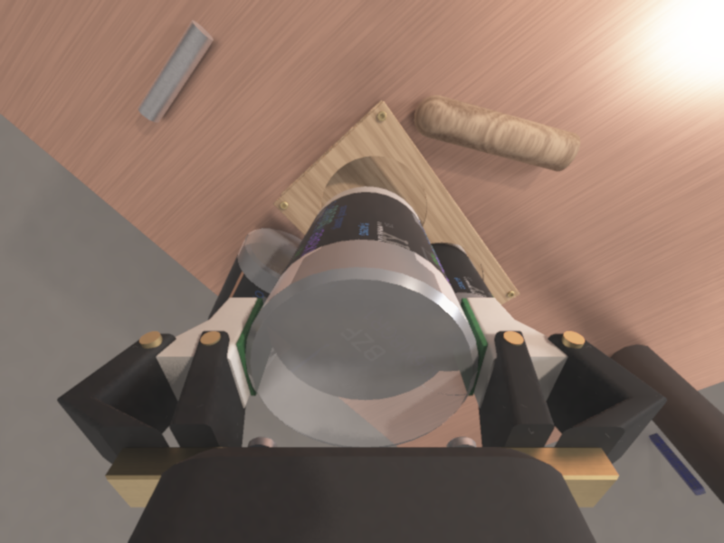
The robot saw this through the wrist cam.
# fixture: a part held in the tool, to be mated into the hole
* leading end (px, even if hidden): (366, 242)
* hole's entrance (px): (373, 211)
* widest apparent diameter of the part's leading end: 104 px
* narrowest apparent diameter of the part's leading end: 98 px
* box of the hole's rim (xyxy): [321, 156, 427, 258]
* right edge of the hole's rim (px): (427, 209)
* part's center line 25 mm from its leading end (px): (365, 260)
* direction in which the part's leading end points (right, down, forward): [0.03, -0.43, 0.90]
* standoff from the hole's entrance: 43.7 mm
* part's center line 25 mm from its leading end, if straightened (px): (366, 264)
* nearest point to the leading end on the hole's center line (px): (375, 238)
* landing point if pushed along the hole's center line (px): (366, 215)
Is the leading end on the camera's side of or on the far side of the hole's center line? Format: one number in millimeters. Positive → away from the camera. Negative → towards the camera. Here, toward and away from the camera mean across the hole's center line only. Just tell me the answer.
2.6
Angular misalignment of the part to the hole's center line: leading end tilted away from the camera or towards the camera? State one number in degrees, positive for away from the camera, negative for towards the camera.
4
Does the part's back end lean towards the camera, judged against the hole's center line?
yes
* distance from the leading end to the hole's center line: 5.6 mm
